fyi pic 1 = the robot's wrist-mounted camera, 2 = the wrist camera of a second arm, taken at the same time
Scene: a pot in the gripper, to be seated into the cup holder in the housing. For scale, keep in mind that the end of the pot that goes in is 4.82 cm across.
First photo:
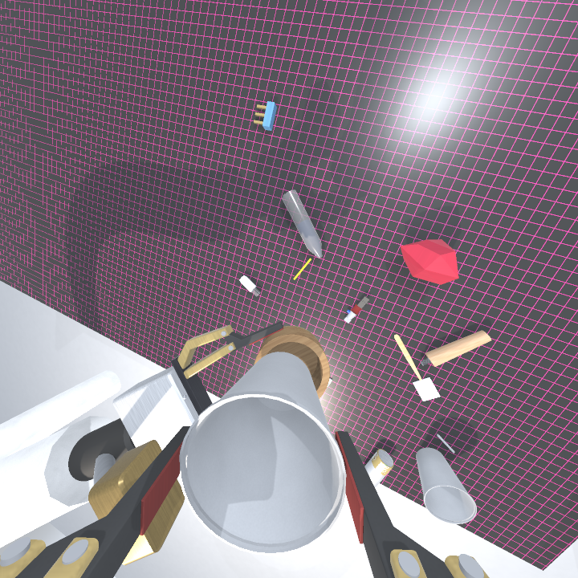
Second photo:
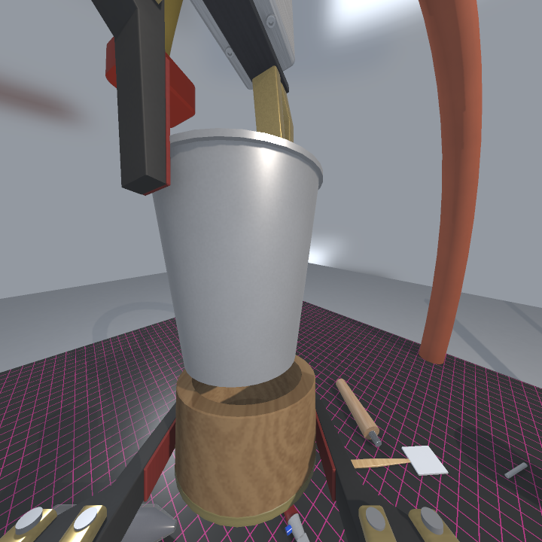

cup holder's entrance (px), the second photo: [248, 369]
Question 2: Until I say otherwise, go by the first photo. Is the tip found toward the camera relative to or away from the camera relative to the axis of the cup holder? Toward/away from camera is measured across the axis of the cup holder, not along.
away
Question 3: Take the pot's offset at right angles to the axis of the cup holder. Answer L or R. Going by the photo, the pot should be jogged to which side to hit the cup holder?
R
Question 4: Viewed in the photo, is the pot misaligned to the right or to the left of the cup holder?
Left
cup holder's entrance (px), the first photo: [291, 372]
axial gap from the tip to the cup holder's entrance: 11.8 mm
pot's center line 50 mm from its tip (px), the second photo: [240, 242]
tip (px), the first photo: [280, 381]
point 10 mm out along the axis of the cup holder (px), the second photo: [248, 349]
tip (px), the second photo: [241, 352]
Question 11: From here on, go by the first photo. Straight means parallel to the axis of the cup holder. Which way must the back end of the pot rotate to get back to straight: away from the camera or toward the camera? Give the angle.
Toward the camera, 2°
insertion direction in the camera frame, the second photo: [0.00, 1.00, -0.04]
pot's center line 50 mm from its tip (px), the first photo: [269, 430]
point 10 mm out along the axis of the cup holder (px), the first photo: [291, 378]
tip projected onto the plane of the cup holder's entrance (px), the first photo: [281, 374]
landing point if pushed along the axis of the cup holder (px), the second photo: [241, 378]
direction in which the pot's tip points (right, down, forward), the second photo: [0.01, 1.00, 0.05]
